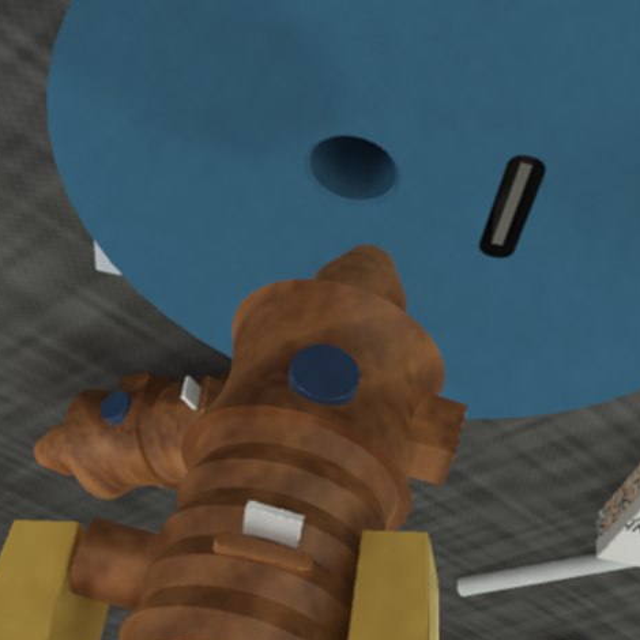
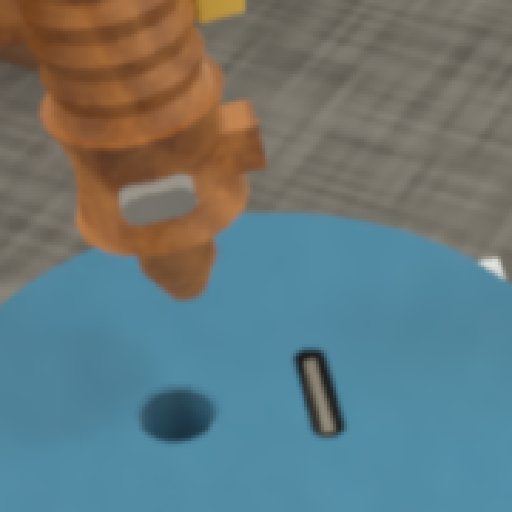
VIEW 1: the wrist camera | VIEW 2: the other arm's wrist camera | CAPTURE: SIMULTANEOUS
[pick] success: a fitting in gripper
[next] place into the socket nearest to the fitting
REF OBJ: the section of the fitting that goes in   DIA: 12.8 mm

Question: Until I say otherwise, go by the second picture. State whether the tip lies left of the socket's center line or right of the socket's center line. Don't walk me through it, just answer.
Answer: right
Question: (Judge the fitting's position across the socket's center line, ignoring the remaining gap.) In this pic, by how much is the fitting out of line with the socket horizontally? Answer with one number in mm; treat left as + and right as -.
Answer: -4.0 mm
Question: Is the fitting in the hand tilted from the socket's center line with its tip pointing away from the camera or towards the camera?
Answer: towards
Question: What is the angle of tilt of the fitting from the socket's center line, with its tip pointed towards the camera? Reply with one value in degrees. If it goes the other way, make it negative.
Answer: 2
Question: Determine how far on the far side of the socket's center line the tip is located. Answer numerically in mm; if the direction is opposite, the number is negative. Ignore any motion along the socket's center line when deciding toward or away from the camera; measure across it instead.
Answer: 6.5
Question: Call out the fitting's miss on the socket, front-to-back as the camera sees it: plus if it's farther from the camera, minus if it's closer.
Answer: +6.5 mm
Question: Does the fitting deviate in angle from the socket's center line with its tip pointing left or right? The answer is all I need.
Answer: right
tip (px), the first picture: [371, 262]
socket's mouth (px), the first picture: [352, 172]
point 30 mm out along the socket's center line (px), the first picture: [326, 330]
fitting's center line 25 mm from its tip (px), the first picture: [324, 401]
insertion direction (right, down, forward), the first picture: [0.03, -0.86, 0.50]
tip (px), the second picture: [187, 288]
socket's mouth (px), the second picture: [177, 412]
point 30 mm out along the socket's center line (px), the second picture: [160, 276]
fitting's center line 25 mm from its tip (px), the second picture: [151, 162]
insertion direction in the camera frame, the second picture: [-0.02, 0.69, 0.72]
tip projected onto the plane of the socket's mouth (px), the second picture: [198, 384]
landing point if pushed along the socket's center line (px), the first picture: [388, 149]
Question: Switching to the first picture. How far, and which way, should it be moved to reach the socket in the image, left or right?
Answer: 4.6 mm left
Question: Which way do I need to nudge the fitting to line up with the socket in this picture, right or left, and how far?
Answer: Left, 4.6 mm
